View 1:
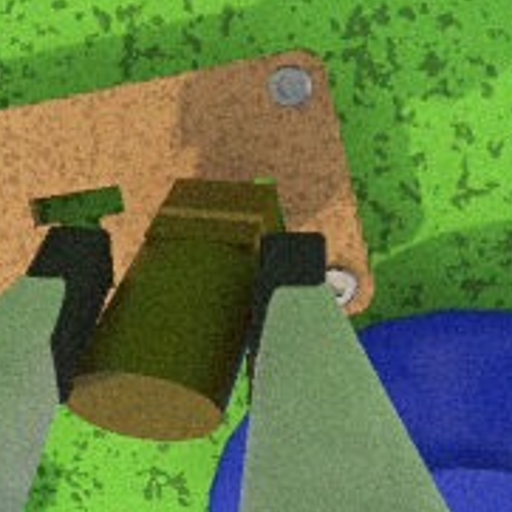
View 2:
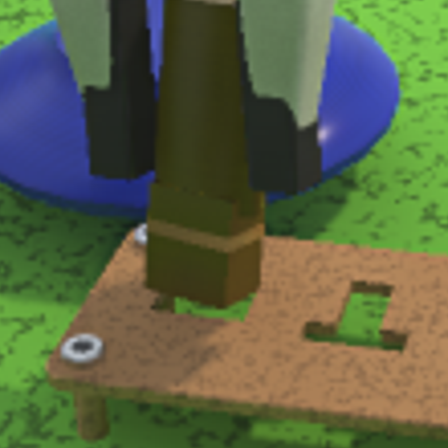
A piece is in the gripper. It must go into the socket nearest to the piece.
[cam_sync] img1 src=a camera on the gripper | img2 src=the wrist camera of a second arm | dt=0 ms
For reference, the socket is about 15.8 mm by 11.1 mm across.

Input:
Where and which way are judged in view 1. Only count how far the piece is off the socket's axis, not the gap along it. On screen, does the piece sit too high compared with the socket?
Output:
Yes

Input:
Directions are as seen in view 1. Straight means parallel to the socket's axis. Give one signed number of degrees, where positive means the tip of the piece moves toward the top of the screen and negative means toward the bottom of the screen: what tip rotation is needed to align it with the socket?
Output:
-17

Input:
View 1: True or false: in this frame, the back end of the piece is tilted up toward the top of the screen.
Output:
False

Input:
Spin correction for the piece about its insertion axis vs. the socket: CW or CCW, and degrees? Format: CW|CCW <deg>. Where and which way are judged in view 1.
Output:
CCW 15
